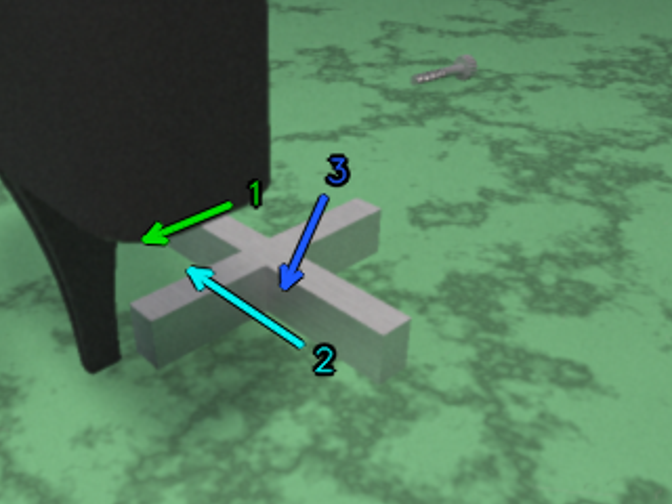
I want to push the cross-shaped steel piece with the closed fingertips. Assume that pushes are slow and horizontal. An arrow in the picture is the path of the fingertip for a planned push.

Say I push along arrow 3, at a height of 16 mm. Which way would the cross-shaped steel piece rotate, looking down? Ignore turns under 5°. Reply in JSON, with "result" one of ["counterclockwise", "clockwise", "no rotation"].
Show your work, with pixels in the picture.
The push goes from (324, 197) to (284, 286).
In the picture, it goes mostly down.
The center of mass is at (268, 274). Projected to the push's height, it's at (267, 267).
The push's line passes right of the center of mass.
Pushing down, right of the center of mass, turns it clockwise.
Answer: {"result": "clockwise"}
